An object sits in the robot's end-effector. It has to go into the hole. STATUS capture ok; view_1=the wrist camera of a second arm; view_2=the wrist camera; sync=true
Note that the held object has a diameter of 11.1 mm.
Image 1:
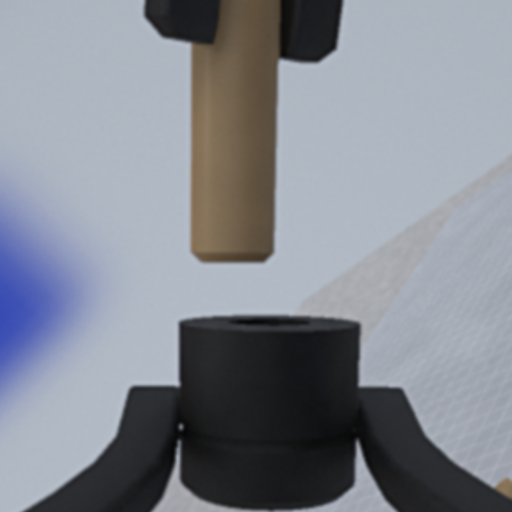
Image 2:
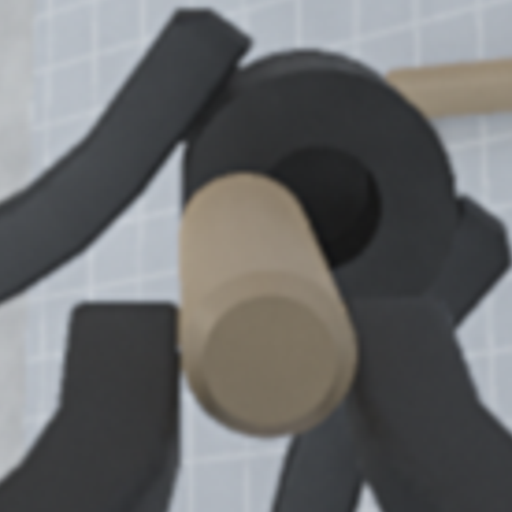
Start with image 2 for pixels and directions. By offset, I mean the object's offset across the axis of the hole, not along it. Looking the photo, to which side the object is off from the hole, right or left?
Left
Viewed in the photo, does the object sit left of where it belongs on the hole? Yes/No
Yes
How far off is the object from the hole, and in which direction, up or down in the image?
1.0 mm down
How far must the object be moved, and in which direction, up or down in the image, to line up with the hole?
1.0 mm up
